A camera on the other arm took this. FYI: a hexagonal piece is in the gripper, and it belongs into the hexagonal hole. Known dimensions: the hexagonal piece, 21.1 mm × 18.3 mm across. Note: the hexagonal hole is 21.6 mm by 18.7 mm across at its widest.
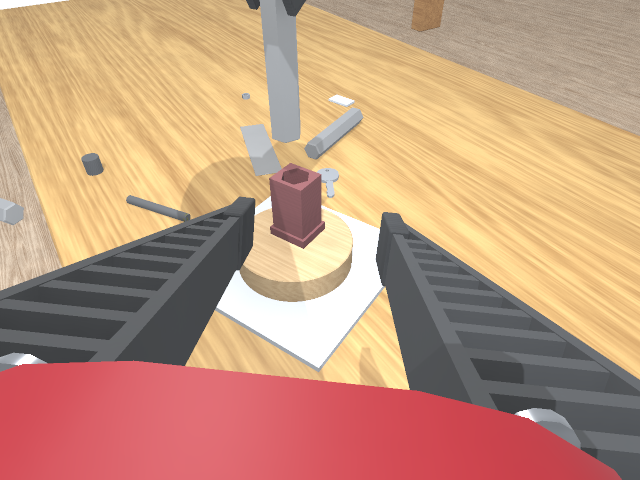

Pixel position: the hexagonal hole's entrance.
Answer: [295, 176]
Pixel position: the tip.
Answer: [286, 136]
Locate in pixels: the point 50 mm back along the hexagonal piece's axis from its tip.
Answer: [281, 61]
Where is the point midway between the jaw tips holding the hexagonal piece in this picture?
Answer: [279, 2]
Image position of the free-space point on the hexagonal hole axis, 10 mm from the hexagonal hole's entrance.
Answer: [294, 164]
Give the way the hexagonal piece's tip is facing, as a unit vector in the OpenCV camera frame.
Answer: [0.01, 0.75, 0.67]
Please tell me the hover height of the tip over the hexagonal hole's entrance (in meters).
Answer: 0.0307 m
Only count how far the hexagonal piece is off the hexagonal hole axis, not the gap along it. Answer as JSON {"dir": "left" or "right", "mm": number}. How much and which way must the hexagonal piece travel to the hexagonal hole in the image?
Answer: {"dir": "right", "mm": 4.5}
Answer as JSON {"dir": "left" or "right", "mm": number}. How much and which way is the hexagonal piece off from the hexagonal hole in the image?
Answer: {"dir": "left", "mm": 4.5}
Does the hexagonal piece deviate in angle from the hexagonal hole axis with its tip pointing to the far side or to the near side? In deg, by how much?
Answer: far side, 0.6°
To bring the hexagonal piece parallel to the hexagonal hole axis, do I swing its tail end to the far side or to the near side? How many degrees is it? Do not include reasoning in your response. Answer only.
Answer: far side, 0.6°
